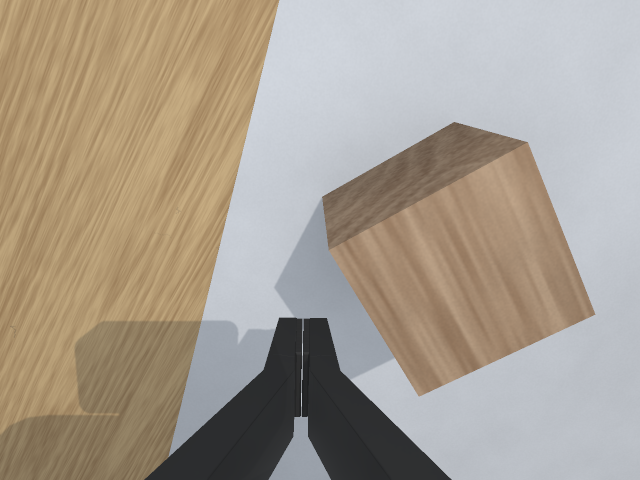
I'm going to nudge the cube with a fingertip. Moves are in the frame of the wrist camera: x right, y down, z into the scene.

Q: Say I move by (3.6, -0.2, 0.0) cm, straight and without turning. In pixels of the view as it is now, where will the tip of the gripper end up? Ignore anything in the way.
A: (433, 340)

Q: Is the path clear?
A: No

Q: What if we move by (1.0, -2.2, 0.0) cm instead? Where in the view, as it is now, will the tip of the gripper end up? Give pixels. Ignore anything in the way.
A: (340, 266)
